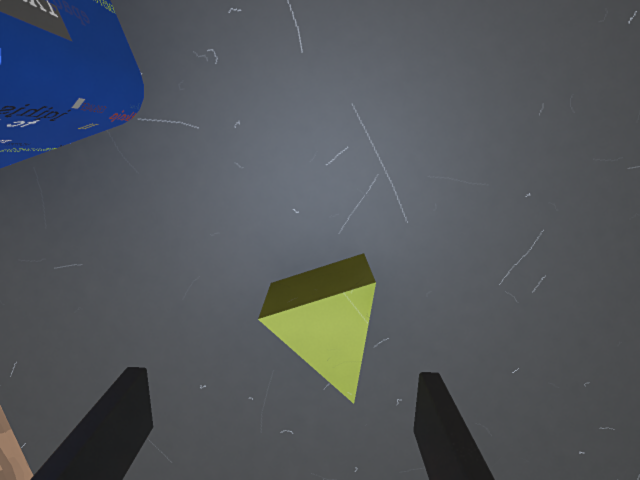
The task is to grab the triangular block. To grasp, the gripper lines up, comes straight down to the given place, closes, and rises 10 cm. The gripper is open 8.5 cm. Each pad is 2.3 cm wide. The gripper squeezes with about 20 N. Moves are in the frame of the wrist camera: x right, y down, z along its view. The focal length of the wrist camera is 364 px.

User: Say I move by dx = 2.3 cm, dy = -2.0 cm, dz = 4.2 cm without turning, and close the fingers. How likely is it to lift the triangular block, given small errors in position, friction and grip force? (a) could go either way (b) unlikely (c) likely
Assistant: a
